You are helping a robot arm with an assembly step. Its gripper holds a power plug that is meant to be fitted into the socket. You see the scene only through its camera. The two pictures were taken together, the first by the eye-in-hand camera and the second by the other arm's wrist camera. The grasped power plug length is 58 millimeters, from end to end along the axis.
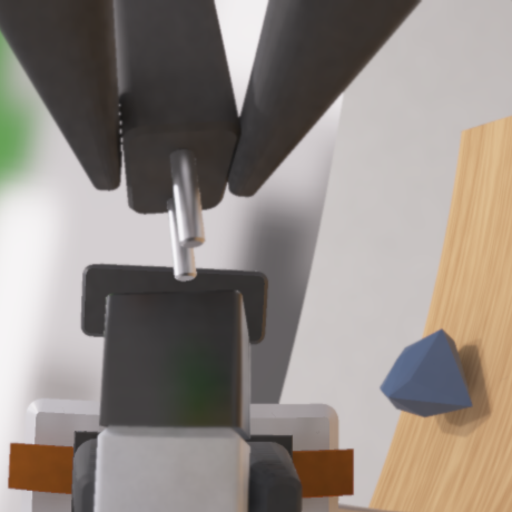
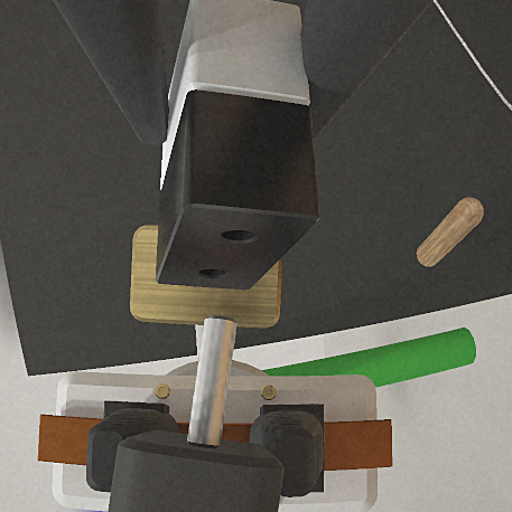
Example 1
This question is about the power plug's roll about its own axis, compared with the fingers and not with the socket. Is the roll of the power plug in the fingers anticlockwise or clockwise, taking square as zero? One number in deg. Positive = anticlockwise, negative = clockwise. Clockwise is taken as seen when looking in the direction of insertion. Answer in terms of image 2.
-1
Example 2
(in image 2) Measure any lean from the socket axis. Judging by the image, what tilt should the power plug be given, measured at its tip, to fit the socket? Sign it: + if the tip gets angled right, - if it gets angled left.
-7°
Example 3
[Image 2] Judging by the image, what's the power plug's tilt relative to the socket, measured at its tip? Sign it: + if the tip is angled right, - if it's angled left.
7°
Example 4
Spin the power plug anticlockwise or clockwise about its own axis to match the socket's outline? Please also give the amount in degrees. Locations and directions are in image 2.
Clockwise, 12°
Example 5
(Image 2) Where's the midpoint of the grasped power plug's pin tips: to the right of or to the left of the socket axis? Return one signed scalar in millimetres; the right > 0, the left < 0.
0
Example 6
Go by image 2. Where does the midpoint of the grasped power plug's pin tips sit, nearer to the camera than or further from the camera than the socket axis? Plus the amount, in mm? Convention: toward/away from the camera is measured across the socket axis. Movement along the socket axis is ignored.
Nearer, 3 mm
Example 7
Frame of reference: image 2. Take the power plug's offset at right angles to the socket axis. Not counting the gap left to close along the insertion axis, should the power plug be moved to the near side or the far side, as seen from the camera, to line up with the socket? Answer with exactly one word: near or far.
far
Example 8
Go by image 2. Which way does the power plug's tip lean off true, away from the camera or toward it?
Toward
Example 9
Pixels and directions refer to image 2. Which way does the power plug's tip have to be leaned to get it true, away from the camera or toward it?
Away
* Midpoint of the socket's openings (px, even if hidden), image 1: (190, 325)
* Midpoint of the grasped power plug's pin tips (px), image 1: (189, 263)
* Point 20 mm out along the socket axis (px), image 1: (192, 219)
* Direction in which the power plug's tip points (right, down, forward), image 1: [0.08, 0.95, -0.29]
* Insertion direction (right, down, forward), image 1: [-0.04, 0.94, -0.33]
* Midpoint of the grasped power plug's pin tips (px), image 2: (221, 328)
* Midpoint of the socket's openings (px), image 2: (224, 257)
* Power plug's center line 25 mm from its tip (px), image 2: (198, 491)
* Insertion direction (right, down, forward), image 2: [0.02, -0.93, 0.37]
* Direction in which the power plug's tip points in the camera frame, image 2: [0.14, -0.94, 0.32]
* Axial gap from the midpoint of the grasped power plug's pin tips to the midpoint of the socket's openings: 12 mm
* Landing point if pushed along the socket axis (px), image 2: (222, 252)
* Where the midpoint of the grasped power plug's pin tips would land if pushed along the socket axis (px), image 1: (187, 329)
